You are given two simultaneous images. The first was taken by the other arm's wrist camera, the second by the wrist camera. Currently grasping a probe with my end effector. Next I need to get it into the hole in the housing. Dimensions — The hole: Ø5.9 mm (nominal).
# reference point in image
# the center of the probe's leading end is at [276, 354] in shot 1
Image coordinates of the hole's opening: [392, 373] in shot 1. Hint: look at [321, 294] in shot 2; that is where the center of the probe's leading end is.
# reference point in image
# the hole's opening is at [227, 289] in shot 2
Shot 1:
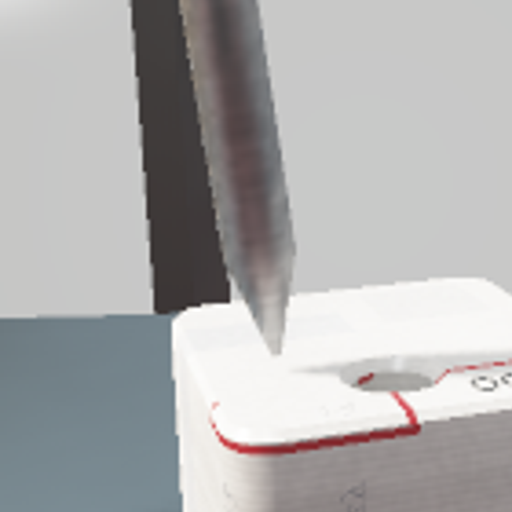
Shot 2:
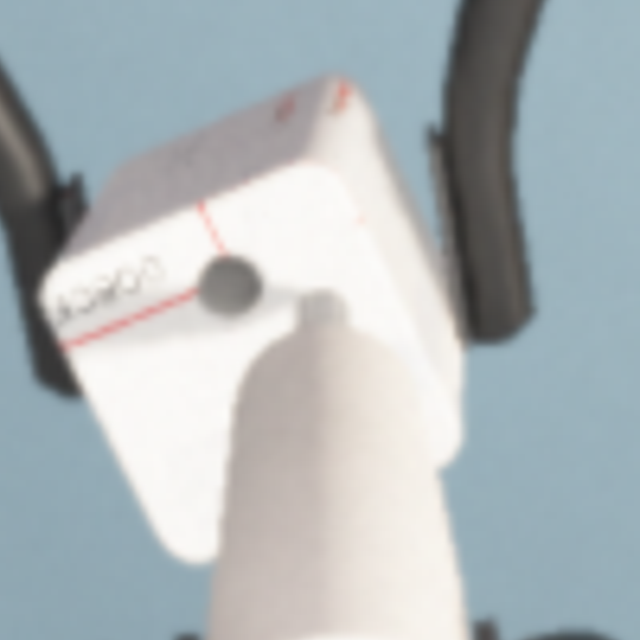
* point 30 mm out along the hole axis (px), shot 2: [178, 428]
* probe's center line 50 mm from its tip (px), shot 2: [330, 492]
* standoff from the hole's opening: 1.3 mm
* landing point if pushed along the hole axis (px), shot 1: [277, 372]

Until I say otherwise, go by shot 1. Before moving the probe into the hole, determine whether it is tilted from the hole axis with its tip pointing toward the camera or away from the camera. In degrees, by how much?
away, 4.6°

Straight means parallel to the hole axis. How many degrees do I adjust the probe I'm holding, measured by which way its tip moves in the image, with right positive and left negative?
-5.8°

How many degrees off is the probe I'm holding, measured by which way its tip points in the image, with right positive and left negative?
5.8°
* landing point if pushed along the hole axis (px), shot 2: [322, 289]
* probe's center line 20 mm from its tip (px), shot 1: [231, 77]
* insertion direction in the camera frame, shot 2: [0.08, -0.20, 0.98]

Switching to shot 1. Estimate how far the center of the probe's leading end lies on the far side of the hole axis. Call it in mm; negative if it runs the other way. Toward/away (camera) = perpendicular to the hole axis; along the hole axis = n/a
1.3

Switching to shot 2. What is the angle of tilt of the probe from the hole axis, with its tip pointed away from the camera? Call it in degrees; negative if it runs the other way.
6.6

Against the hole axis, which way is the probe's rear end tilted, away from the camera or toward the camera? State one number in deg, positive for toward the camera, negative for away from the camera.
6.6
